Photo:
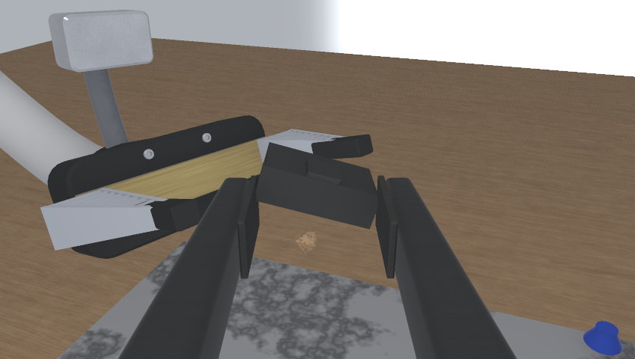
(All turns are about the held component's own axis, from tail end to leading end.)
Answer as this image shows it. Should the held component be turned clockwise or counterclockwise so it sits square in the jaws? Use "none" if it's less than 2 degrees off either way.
counterclockwise
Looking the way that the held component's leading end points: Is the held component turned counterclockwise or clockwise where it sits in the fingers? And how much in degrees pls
17 degrees clockwise
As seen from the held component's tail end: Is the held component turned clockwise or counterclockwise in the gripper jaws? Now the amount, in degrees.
17 degrees clockwise
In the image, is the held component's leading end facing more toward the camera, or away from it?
away
